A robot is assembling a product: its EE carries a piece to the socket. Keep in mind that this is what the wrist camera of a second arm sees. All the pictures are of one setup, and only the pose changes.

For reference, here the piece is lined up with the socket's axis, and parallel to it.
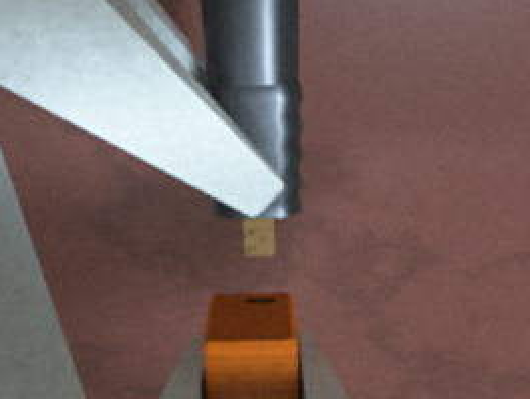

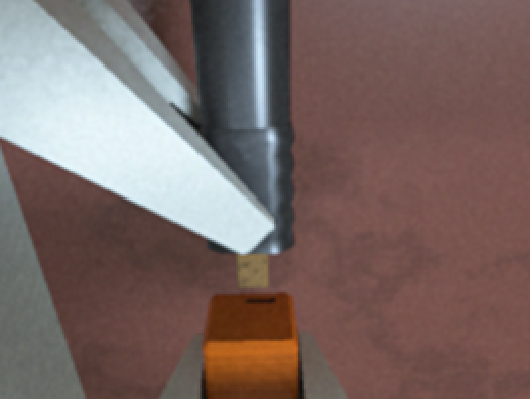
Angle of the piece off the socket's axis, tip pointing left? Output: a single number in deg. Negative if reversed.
0
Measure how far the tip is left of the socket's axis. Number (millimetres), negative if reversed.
1.6
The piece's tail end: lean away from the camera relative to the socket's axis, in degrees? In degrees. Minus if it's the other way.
0

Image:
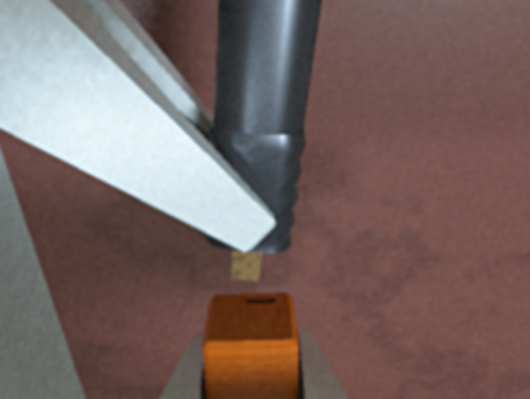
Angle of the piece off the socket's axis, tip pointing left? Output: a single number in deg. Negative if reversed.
7
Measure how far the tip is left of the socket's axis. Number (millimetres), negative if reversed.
3.5
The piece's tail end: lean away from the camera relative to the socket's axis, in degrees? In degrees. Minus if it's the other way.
-6

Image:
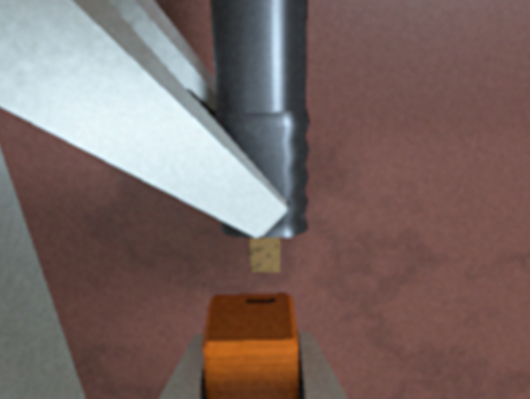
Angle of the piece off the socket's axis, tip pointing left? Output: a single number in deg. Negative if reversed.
0
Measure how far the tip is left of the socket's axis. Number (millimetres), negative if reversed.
-1.2
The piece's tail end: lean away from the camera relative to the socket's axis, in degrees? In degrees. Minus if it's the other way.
0

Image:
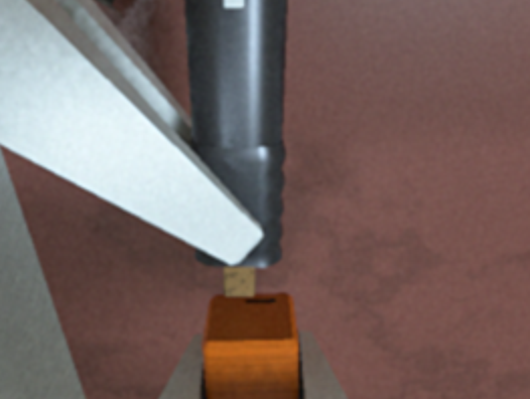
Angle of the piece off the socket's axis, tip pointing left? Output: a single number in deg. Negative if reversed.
2
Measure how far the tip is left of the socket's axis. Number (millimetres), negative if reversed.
4.7
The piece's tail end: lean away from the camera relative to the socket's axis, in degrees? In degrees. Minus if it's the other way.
-3

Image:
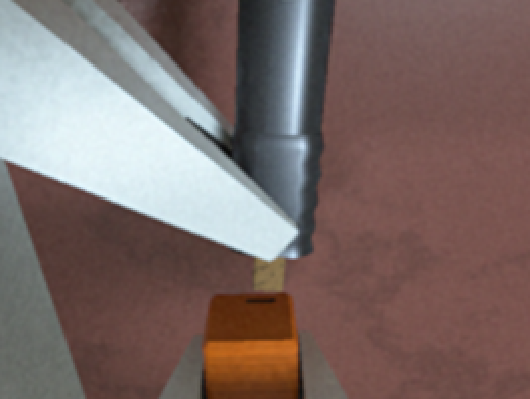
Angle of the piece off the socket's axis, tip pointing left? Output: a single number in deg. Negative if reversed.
5
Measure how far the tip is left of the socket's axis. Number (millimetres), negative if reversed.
-1.6
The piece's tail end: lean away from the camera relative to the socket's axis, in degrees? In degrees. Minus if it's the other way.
2

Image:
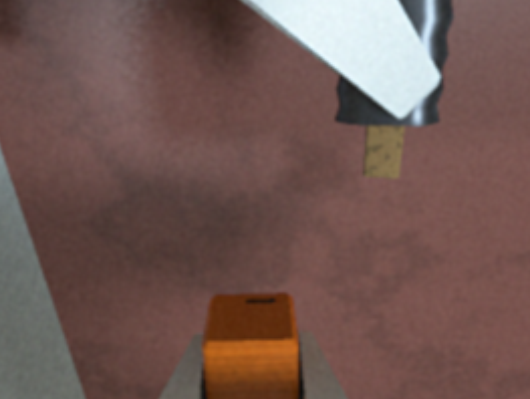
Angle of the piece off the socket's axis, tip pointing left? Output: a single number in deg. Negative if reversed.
0
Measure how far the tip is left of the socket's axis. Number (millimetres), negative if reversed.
-23.8
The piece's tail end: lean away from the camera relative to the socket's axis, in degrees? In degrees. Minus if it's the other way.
-1

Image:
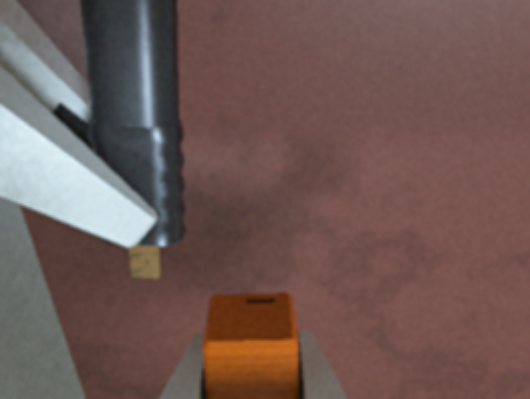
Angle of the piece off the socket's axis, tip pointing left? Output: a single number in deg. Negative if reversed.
5
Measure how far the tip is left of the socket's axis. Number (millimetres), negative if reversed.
25.0
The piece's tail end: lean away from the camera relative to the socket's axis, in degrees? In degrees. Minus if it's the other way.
-1
